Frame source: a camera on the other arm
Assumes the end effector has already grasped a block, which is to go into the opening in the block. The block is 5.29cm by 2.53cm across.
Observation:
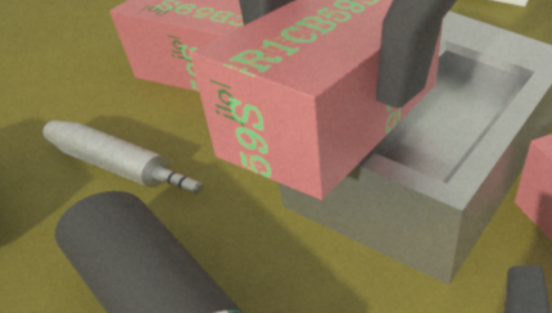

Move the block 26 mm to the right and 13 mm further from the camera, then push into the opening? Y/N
No. Swing the block's back end 2° nearer to the camera, pivoting on its lower end. Turn it 3° clockwise, as seen from its back end. Then make that move, and slide it straight in.

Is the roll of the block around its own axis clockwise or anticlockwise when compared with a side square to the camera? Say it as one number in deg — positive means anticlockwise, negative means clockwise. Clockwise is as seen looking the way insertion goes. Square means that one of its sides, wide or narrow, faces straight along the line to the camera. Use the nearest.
-34

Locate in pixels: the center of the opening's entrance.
(445, 99)

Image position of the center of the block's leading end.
(340, 116)

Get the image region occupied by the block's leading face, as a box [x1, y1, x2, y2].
[215, 57, 435, 200]

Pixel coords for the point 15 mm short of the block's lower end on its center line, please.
(338, 58)

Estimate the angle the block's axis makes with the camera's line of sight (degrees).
56

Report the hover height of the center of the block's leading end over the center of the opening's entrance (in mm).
2

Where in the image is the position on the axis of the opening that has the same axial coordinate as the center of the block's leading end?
(446, 91)

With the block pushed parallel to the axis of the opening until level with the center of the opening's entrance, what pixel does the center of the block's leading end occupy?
(341, 124)

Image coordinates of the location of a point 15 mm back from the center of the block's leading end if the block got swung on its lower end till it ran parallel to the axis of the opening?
(337, 59)
